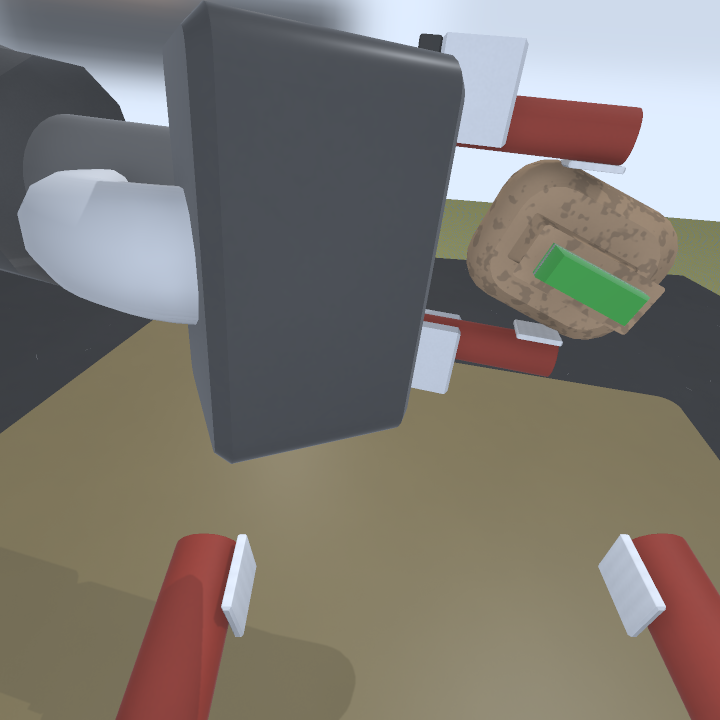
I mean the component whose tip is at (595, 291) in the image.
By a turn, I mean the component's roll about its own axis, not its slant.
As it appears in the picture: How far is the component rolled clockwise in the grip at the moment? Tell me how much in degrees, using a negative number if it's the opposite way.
19.4
